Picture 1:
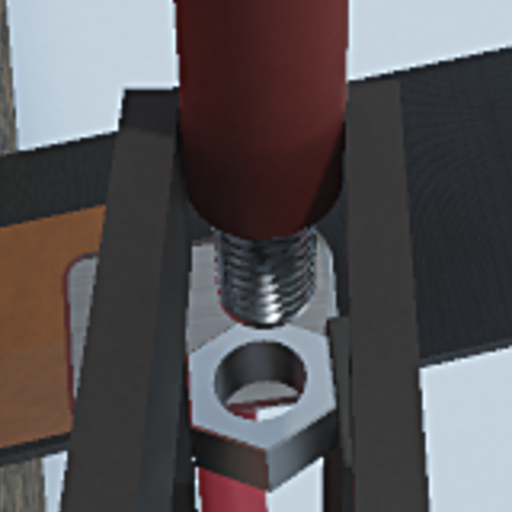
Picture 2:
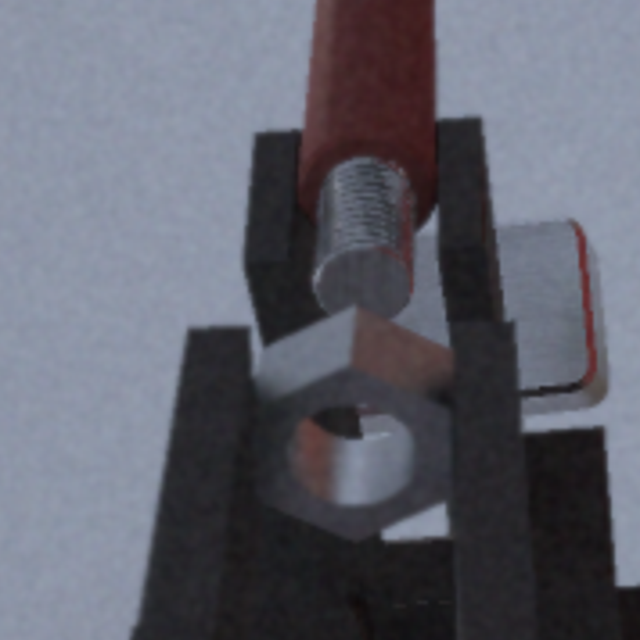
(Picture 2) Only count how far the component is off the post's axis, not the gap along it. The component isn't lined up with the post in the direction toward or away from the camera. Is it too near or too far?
Too near
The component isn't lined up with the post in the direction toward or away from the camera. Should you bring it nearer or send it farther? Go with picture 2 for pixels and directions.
Farther
